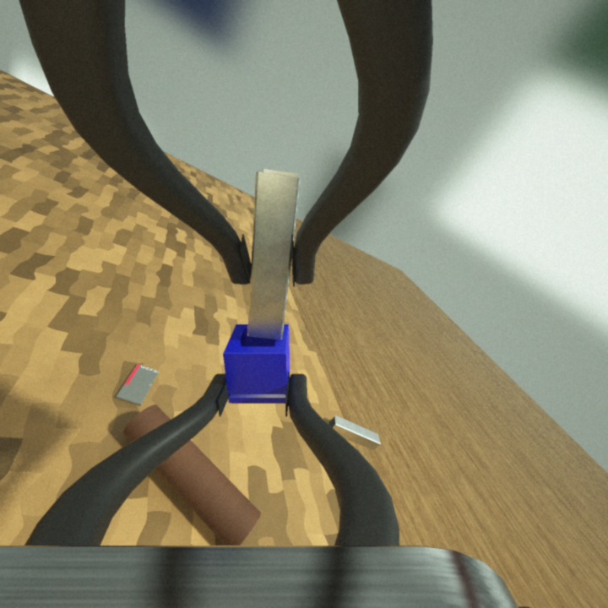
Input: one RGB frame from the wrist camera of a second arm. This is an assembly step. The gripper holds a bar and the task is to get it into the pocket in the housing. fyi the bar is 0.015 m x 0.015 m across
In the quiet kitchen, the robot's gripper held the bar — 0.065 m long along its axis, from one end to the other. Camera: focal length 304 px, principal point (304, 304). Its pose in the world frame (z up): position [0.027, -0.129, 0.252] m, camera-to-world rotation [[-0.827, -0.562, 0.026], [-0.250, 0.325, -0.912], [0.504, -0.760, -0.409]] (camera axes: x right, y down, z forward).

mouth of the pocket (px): (258, 337)
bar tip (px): (266, 328)
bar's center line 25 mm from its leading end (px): (270, 277)
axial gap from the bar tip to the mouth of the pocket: 2.2 mm
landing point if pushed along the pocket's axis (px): (266, 333)
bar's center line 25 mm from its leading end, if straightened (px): (263, 275)
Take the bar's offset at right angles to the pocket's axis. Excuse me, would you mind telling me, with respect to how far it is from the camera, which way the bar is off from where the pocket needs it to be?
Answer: Too far from the camera
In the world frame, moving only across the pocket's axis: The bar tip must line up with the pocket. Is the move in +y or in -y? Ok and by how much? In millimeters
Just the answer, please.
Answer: 4.3 mm +y
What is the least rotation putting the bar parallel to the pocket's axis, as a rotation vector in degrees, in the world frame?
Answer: [2, 8, -2]
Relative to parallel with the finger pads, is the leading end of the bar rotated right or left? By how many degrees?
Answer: 7.3° left
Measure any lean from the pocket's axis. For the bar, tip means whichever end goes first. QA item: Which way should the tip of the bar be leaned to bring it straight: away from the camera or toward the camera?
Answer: The tip should be leaned 5.2° toward the camera.
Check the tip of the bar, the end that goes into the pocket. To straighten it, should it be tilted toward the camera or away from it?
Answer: Toward the camera
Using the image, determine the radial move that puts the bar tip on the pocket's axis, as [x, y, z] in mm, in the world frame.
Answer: [1.8, 4.3, -1.4]
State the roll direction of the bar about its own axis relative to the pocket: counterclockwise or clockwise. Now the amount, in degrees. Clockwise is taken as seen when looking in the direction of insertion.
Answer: 0.3° counterclockwise
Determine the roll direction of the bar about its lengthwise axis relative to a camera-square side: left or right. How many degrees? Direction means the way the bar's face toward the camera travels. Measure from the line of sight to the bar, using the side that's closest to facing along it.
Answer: 3.5° left
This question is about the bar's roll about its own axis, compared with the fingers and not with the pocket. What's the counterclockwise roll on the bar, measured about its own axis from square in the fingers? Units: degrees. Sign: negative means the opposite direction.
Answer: -0.3
